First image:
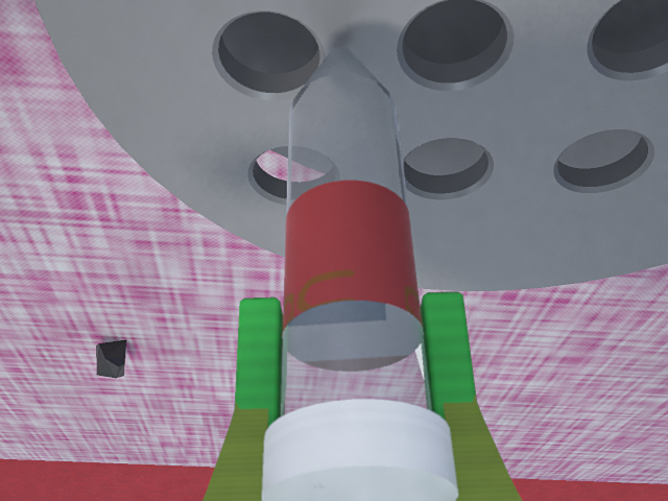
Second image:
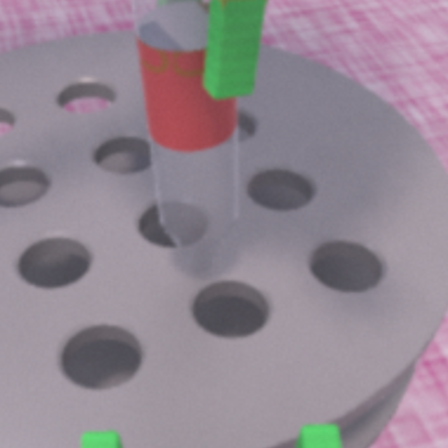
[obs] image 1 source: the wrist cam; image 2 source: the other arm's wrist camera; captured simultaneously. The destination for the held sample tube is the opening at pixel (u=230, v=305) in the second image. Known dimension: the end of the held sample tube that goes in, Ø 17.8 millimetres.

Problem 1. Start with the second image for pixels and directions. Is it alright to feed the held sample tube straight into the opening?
No. Swing the held sample tube's back end 4 deg to the right, pivoting on its tip. Shift the held sample tube 8 mm to the right and 11 mm nearer to the camera. Then push it straight in.
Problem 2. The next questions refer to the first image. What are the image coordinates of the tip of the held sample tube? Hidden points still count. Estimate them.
(340, 57)
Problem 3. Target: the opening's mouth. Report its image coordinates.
(268, 58)
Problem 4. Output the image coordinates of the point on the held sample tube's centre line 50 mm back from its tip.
(350, 288)
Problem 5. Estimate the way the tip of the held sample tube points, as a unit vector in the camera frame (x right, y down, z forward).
[-0.02, -0.79, 0.61]
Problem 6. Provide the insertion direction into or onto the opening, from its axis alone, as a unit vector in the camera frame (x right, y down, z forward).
[0.01, -0.83, 0.56]
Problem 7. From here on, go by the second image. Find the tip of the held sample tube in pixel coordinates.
(201, 264)
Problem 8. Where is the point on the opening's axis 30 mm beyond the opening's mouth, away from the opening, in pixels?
(239, 207)
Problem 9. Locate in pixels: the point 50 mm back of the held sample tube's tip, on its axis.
(188, 68)
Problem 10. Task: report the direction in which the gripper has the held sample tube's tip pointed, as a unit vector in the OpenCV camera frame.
[0.06, 0.57, 0.82]
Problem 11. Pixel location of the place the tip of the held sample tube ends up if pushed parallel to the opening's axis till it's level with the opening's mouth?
(201, 271)
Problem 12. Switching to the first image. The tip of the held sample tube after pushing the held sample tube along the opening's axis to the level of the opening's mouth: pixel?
(340, 48)
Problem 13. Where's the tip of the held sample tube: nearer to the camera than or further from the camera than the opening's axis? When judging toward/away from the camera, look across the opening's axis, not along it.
nearer
